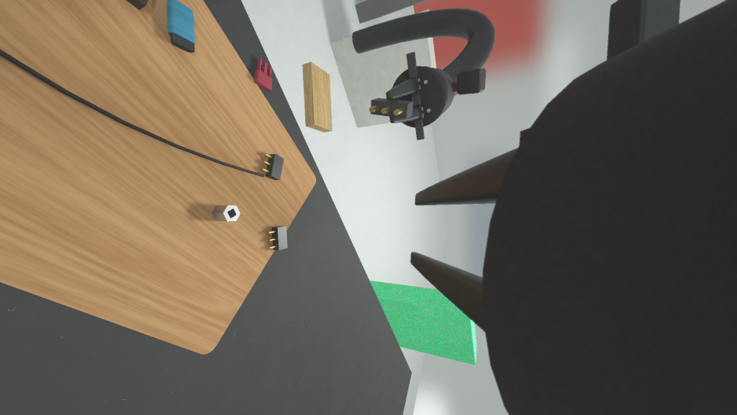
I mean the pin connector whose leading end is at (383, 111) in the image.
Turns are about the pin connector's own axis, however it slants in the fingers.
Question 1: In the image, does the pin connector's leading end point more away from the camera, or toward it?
toward

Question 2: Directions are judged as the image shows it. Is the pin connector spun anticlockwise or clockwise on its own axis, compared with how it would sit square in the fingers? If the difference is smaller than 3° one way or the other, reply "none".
clockwise

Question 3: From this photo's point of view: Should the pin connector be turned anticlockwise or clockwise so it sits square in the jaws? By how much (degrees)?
15.2° anticlockwise

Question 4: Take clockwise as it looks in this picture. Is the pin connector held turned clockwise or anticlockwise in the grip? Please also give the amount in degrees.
15.2° clockwise
